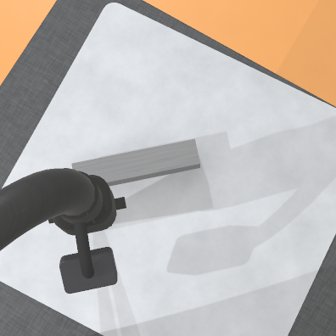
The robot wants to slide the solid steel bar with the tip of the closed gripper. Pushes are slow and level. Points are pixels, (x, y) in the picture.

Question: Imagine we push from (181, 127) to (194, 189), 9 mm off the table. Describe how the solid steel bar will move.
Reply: It slides, and turns clockwise by about 40° (seen from above).
